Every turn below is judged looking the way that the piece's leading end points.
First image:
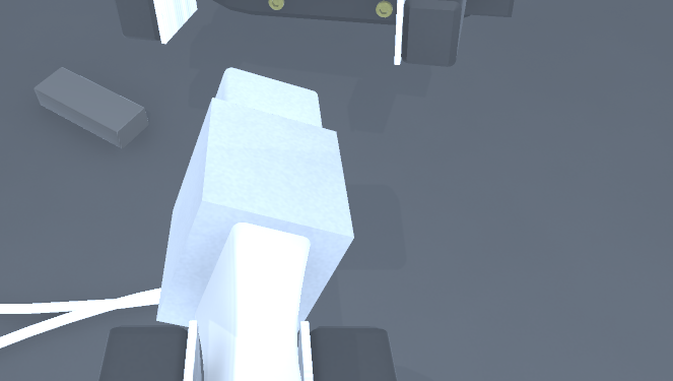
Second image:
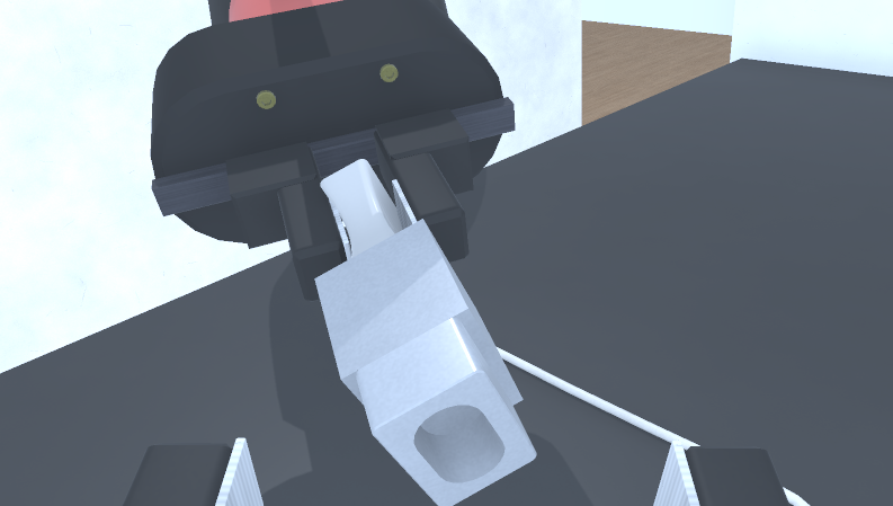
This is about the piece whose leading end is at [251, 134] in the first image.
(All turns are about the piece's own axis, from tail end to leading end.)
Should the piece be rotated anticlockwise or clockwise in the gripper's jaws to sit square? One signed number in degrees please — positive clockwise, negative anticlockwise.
-17.7
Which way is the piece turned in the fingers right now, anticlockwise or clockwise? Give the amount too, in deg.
Clockwise, 17.7°
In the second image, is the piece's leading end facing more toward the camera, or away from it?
Toward
